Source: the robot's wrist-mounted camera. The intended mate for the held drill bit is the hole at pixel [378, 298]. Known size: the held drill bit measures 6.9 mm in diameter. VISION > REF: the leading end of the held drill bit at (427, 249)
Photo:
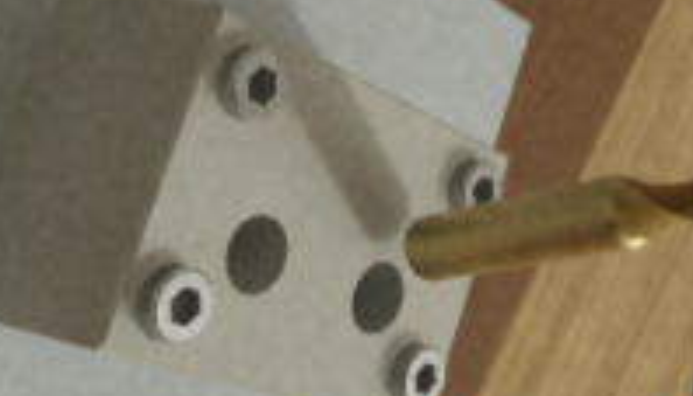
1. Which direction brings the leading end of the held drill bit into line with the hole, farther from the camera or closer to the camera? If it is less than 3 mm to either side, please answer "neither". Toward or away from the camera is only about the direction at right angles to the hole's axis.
neither
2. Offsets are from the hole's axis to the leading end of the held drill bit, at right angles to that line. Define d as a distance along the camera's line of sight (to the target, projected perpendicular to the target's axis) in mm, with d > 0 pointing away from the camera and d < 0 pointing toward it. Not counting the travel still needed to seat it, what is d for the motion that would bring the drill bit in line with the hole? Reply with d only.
-2.2
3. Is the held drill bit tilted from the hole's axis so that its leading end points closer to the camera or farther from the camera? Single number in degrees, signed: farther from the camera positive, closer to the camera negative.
14.6
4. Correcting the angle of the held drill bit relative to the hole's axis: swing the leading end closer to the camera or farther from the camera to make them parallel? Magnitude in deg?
closer, 14.6 deg
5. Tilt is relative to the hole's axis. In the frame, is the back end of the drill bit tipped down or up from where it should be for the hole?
up
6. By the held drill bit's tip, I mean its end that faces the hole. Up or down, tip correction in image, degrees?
Up 13.6°
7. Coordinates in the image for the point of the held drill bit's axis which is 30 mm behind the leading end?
(632, 209)
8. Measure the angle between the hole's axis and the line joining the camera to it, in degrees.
49.0 deg
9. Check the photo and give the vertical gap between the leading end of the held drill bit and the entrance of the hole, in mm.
2.9 mm
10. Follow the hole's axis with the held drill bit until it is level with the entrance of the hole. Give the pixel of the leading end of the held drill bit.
(405, 244)
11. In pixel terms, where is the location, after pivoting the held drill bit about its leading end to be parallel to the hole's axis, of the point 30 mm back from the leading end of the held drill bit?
(672, 299)
